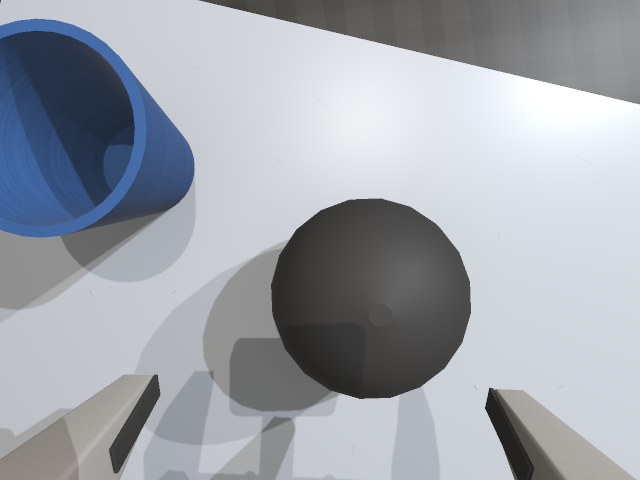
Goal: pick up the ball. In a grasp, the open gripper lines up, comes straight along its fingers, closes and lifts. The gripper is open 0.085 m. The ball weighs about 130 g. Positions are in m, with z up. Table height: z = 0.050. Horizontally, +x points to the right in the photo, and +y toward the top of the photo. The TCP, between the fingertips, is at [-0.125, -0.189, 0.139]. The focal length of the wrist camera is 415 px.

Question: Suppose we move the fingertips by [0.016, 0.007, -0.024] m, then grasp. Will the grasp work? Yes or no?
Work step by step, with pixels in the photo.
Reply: Open fingertips: [238, 333] and [507, 343]
Their height above the table: 0.065 m
Way in: clear.
The fingers overlap it by 0.007 m from their tips.
They meet a corner or a slope.
That's too steep for friction to hold.
Answer: No

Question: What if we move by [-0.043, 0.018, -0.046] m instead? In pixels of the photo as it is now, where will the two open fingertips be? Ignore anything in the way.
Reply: [93, 290] and [321, 298]

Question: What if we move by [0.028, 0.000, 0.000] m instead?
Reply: [268, 385] and [598, 398]

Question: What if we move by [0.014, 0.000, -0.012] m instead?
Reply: [224, 369] and [520, 381]
